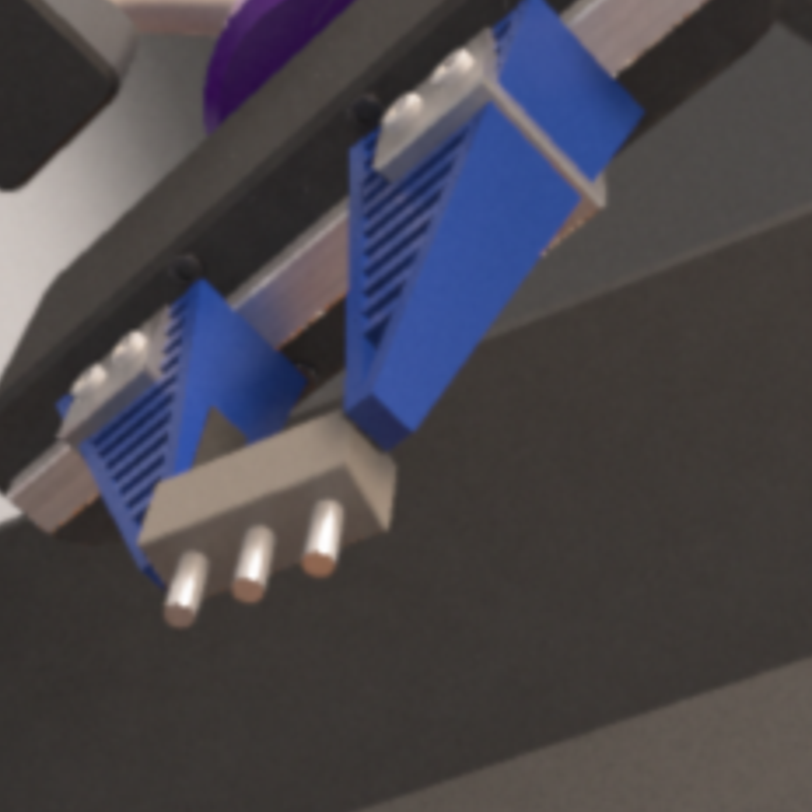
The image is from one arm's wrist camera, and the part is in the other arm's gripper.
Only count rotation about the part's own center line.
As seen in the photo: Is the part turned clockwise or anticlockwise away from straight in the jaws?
Clockwise
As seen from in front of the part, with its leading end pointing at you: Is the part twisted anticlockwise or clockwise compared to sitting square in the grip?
Clockwise
